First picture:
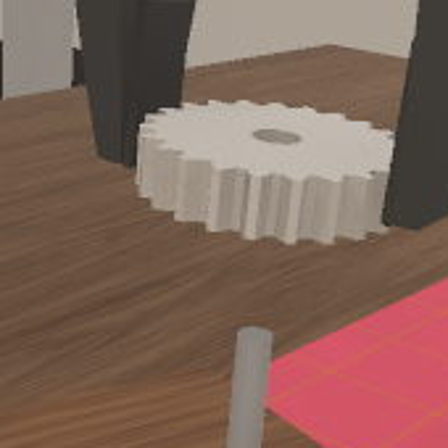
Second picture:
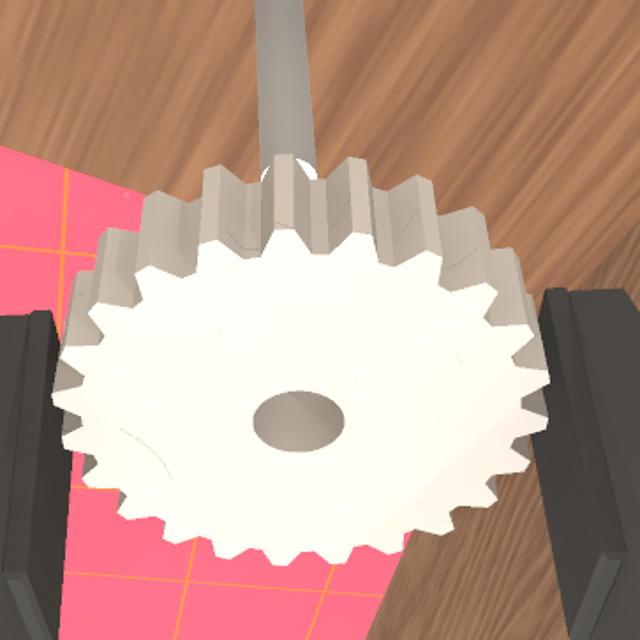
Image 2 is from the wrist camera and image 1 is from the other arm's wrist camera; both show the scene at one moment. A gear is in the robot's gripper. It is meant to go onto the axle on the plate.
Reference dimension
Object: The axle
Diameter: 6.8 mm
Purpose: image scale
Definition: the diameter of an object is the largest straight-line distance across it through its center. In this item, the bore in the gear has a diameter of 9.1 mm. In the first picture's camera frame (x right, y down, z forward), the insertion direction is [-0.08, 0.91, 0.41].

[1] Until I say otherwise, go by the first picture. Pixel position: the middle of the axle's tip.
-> [255, 334]
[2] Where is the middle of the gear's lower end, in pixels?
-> [269, 194]
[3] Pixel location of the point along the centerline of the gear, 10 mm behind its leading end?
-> [276, 140]
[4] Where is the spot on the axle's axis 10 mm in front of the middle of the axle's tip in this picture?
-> [260, 285]
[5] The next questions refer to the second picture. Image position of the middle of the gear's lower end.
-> [297, 346]
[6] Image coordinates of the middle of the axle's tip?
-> [289, 181]
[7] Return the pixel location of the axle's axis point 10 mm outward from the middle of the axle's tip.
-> [292, 236]
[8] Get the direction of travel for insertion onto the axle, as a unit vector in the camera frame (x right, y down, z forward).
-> [0.00, -0.76, 0.65]
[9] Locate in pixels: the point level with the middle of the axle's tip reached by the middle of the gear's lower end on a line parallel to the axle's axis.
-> [287, 178]
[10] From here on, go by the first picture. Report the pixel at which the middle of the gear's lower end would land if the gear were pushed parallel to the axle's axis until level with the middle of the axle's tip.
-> [255, 335]
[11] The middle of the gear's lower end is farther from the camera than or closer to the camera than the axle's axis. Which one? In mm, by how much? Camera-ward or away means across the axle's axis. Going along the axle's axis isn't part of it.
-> 0 mm
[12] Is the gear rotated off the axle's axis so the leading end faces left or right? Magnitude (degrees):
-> 1° left
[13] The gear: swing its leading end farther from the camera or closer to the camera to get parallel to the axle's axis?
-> closer
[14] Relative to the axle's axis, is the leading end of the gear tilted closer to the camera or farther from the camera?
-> farther
